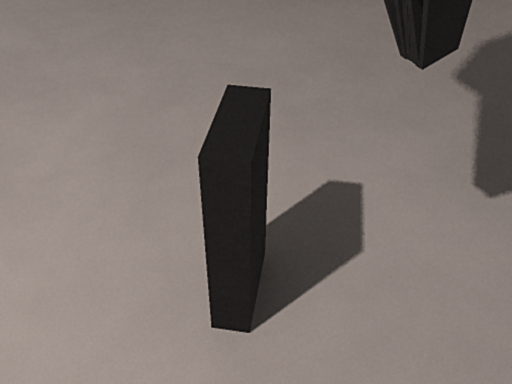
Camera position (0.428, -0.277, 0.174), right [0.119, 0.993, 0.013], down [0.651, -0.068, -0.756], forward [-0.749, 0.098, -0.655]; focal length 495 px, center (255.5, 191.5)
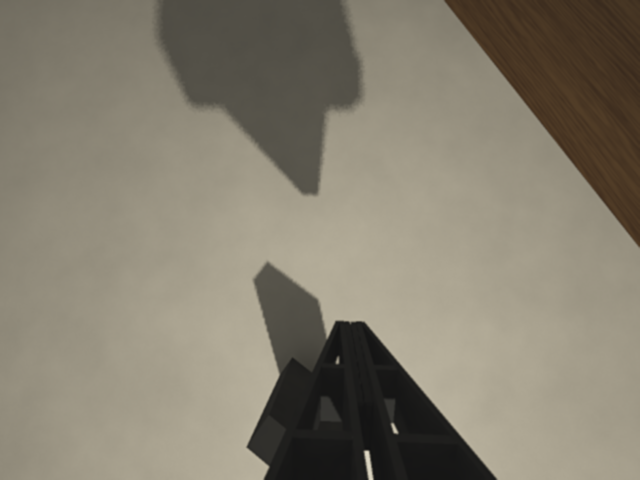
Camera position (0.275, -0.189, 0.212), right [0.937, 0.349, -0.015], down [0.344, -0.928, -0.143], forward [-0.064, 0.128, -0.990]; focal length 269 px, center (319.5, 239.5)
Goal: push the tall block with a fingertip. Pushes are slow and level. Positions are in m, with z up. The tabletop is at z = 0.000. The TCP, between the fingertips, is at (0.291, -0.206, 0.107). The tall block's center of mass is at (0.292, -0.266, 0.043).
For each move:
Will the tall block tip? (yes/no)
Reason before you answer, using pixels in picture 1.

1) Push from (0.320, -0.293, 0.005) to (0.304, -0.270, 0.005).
Center of mass: (239, 216)
Path: (176, 343) to (232, 304)
The push is 0.005 m up, and the edge of the base is 0.020 m past the center of mass.
Tipping takes table friction over about 4.0, and most tables have less.
Answer: no
